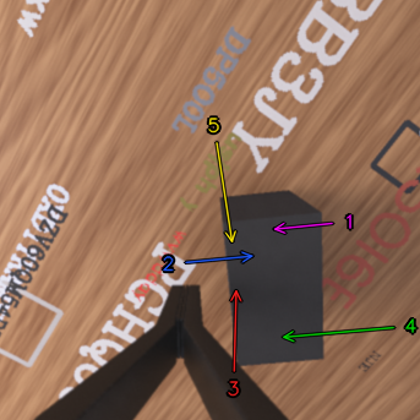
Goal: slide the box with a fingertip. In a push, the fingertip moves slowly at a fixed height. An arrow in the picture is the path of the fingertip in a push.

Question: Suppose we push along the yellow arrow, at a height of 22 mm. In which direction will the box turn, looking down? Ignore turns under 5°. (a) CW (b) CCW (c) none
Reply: b
